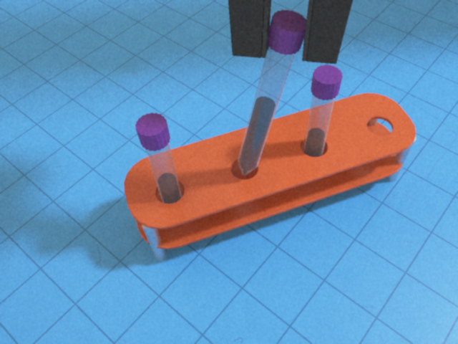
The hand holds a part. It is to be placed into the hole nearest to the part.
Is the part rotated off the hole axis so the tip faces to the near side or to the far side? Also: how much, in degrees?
near side, 1 deg
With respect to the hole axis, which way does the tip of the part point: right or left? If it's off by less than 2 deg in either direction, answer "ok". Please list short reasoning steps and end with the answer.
Tip at [244, 173]
50 mm back along its center line: [272, 79]
If it were straight, that would be at [242, 80]
The difference has a component of 30.2 px right
At about 3.18 px/mm, that's 30.2 / 3.18 = 9.5 mm
Its top leans asin(9.5 / 50) = 11° that way, so its tip points left
So: left
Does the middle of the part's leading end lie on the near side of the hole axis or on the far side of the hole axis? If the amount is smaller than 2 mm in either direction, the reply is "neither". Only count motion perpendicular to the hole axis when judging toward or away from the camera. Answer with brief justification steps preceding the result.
Tip at [244, 173], hole at [244, 168]
Gap along the axis ≈ 0.3 mm
Pushed straight in, it lands at [244, 173]
Its miss has a component of 5.6 px to the near side
Scale that way ≈ 1.97 px/mm
Offset = 5.6 / 1.97 = 2.8 mm
So: near side
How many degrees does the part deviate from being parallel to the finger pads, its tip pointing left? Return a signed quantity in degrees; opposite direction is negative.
11
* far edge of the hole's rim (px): [244, 157]
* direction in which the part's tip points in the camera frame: [-0.16, 0.59, 0.79]
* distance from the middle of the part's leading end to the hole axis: 2.8 mm
